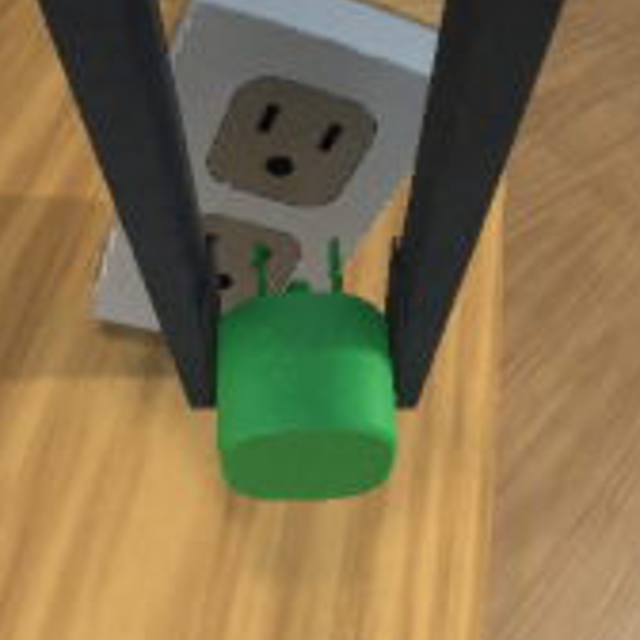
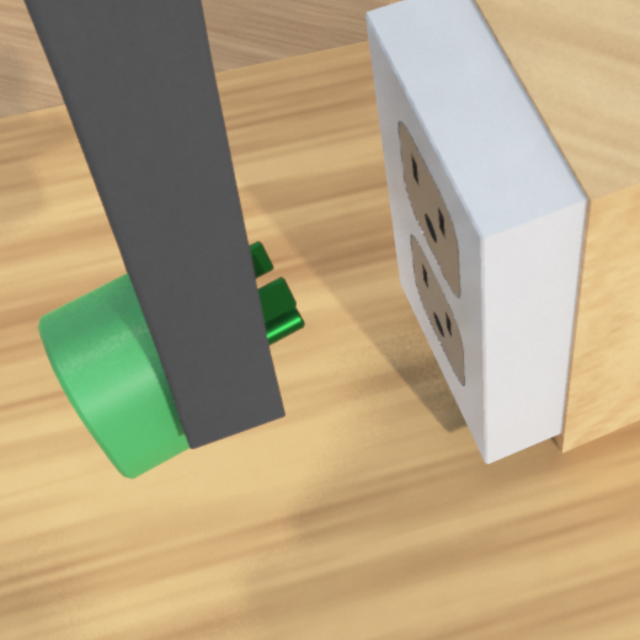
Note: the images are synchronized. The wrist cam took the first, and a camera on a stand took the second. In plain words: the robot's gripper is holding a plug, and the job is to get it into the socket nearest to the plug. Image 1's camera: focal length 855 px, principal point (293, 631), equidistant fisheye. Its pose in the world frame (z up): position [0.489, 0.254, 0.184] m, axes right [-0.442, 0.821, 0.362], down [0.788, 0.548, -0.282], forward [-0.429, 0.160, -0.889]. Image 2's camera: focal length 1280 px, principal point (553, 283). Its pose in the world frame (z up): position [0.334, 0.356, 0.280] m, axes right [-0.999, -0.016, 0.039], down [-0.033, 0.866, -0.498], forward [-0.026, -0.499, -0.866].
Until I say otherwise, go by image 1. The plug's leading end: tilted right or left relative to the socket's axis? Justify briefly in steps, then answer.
Leading end at (297, 266)
30 mm back along its center line: (305, 412)
If it were straight, that would be at (291, 402)
The difference has a component of 14.9 px right
At about 6.16 px/mm, that's 14.9 / 6.16 = 2.4 mm
Its back end leans asin(2.4 / 30) = 5° that way, so its leading end points left
So: left

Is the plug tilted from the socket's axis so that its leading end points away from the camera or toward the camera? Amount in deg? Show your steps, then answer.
If it were straight, the plug would be seen about 47° from end-on
It's seen about 53° from end-on
Its back end leans 53 - 47 = 6° away from the camera, so its leading end points toward the camera
So: 6 degrees toward

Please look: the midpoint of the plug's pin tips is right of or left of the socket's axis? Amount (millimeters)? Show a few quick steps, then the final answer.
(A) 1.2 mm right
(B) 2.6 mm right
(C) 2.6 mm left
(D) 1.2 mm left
Leading end at (297, 266), socket at (289, 146)
Gap along the axis ≈ 29.4 mm
Pushed straight in, it lands at (301, 163)
Its miss has a component of 13.0 px right
Scale that way ≈ 5.08 px/mm
Offset = 13.0 / 5.08 = 2.6 mm
So: B

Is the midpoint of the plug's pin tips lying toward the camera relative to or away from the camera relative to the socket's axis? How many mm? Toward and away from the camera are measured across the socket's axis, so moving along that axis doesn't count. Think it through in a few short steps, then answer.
Image 1: leading end at (297, 266), socket at (289, 146)
Image 2: leading end at (289, 292), socket at (429, 211)
Let g be the gap along the axis, d the offset away from image 1's camera, and s the offset to the right in image 1
s ≈ 2.6 mm
In image 1 it looks 22.0 mm out along the axis: 0.63 g + 0.77 d - 0.01 s = 22.0
In image 2 it looks 29.1 mm out along the axis: 0.98 g + 0.11 d - 0.14 s = 29.1
Solving: g = 29.6 mm, d = 4.4 mm
So: 4.4 mm away

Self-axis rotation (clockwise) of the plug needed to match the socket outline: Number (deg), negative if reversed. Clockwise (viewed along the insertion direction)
22

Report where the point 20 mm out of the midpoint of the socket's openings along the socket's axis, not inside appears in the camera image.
(285, 213)

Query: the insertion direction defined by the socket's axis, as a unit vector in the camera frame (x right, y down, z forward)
[0.03, -0.95, 0.31]

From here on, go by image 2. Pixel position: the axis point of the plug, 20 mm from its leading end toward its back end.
(188, 345)

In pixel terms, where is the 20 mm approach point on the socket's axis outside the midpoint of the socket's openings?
(328, 248)

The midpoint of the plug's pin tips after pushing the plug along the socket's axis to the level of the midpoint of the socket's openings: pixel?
(438, 236)

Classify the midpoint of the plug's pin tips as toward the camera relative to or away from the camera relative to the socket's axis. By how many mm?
0.9 mm away

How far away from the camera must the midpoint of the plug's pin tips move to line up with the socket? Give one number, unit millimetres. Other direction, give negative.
-0.9
